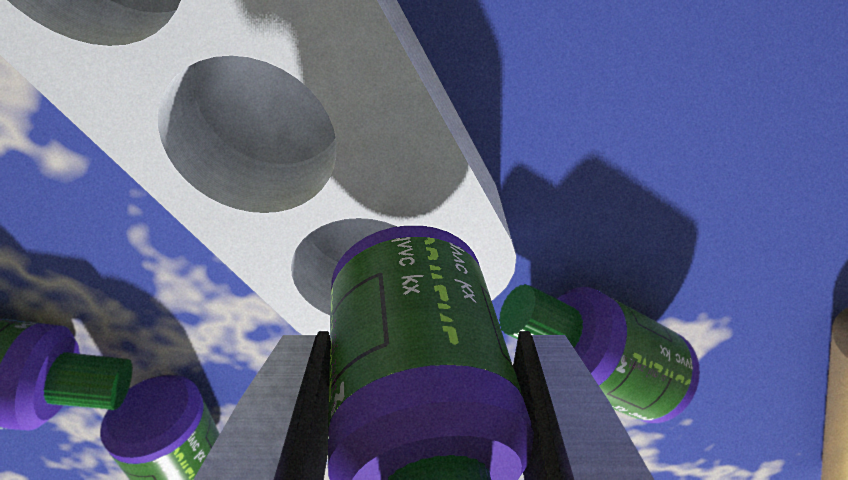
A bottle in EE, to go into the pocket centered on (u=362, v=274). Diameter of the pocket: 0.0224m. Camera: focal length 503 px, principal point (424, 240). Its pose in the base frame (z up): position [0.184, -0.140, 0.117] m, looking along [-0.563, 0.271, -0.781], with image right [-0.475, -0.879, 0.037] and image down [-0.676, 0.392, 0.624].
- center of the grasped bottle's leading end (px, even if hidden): (405, 275)
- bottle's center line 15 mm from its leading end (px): (418, 361)
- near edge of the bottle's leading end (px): (409, 228)
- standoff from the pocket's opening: 7.7 mm
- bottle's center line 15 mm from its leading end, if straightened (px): (406, 362)
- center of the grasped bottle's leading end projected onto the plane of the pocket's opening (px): (405, 240)
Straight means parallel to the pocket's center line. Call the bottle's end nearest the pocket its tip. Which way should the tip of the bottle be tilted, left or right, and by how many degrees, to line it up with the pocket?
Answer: Right, 5.3 degrees
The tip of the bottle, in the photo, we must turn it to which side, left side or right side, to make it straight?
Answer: right
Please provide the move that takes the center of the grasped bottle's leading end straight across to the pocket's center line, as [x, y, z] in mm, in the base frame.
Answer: [-2.6, 9.4, 0.0]
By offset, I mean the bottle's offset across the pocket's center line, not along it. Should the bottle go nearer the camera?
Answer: No
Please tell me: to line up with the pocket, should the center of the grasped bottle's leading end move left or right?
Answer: left
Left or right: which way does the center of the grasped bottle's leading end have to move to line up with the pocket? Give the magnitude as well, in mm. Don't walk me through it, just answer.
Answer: left, 6.4 mm
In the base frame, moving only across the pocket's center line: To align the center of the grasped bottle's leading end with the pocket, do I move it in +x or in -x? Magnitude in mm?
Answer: -x, 2.6 mm
